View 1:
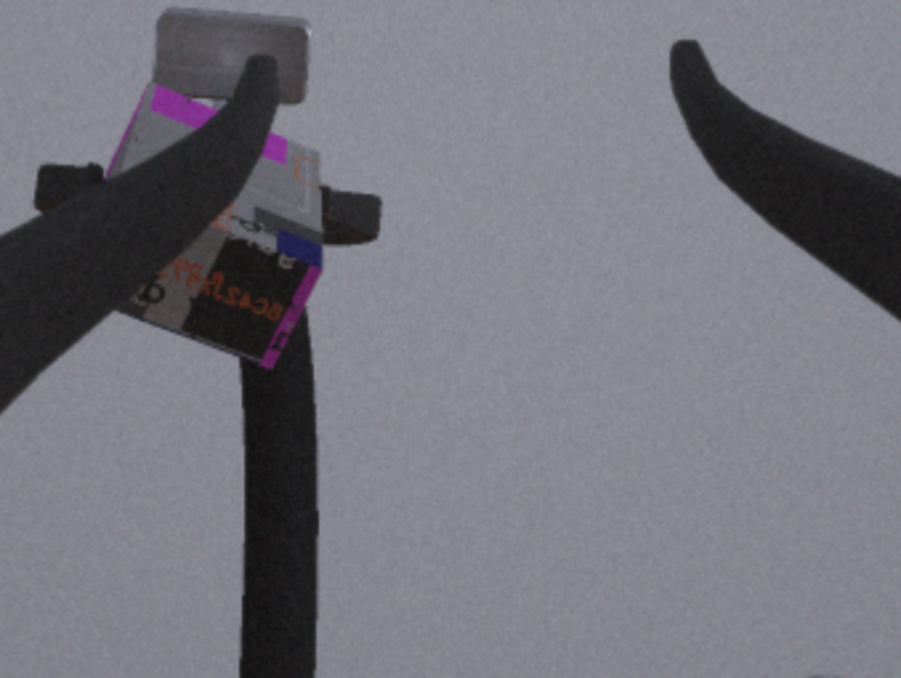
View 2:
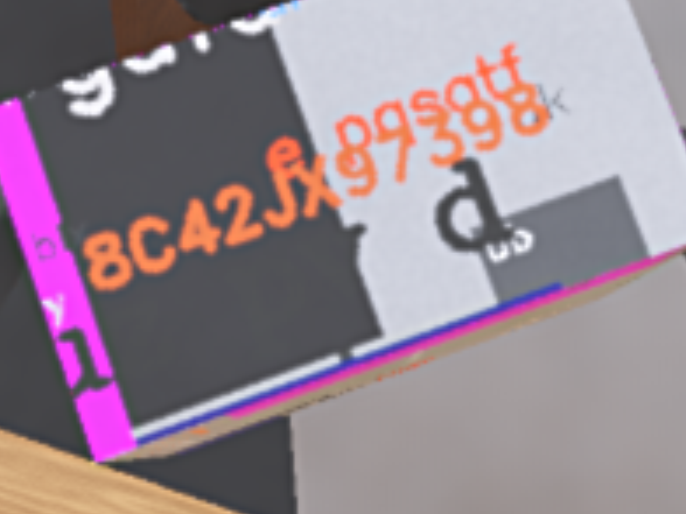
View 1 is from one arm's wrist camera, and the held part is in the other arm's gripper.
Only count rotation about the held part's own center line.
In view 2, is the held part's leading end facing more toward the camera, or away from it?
away

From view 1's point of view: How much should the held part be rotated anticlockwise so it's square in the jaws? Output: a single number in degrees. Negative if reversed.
+18

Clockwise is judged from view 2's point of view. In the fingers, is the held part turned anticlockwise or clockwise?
anticlockwise
